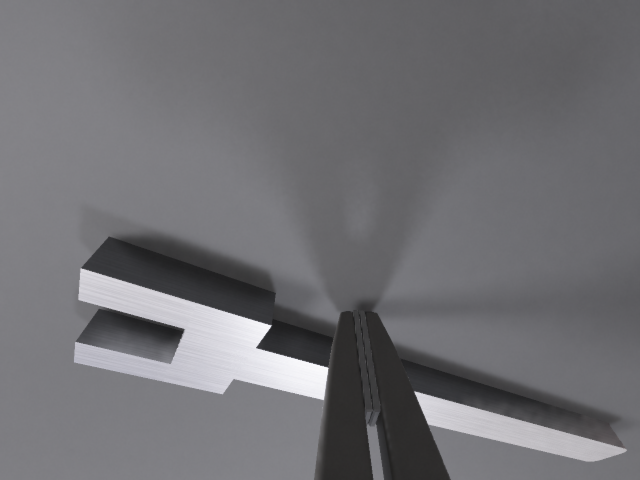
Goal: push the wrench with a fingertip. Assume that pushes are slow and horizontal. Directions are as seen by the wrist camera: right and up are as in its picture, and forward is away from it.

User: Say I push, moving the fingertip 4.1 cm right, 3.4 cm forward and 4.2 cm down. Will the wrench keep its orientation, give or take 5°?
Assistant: Yes
